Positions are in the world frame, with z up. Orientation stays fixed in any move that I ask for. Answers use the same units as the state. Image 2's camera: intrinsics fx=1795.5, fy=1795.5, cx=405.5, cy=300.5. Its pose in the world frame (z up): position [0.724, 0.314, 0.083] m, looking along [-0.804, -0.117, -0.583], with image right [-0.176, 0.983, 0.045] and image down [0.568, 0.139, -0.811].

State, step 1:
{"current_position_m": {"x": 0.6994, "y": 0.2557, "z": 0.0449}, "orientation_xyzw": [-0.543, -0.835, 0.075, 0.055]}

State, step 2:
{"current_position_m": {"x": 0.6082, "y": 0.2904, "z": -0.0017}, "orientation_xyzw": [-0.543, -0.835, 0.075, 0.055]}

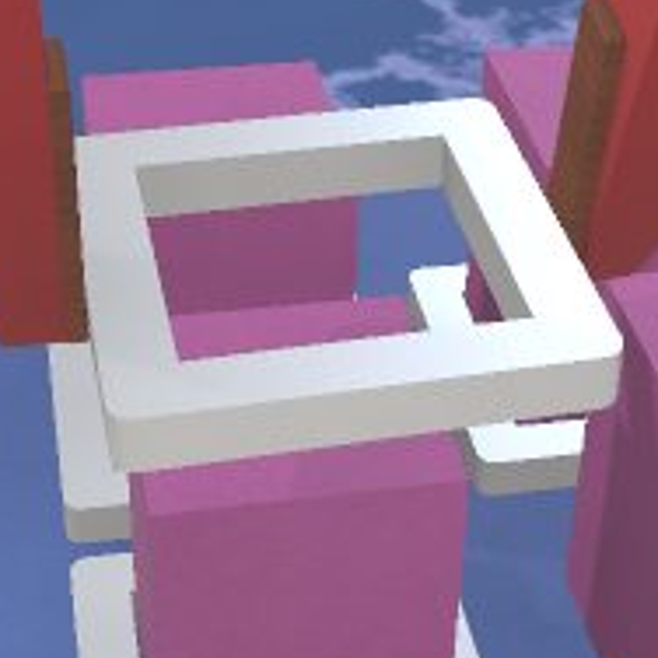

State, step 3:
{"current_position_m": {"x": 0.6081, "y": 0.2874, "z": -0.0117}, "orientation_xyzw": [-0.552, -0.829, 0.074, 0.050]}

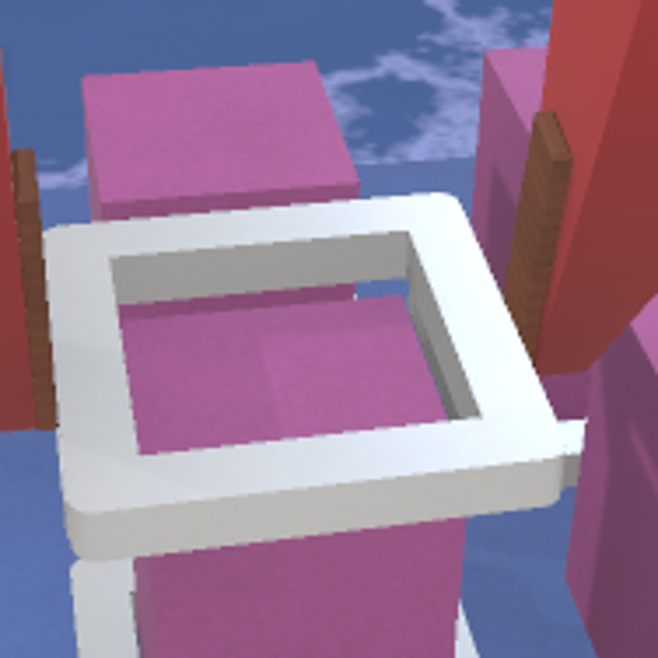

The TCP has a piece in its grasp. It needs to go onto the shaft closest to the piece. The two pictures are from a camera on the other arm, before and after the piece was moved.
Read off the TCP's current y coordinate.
0.2874 m

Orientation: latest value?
[-0.552, -0.829, 0.074, 0.050]

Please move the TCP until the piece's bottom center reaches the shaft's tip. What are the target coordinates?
{"x": 0.6081, "y": 0.2874, "z": -0.0132}

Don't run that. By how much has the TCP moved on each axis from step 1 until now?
{"x": -0.0913, "y": 0.0317, "z": -0.0566}
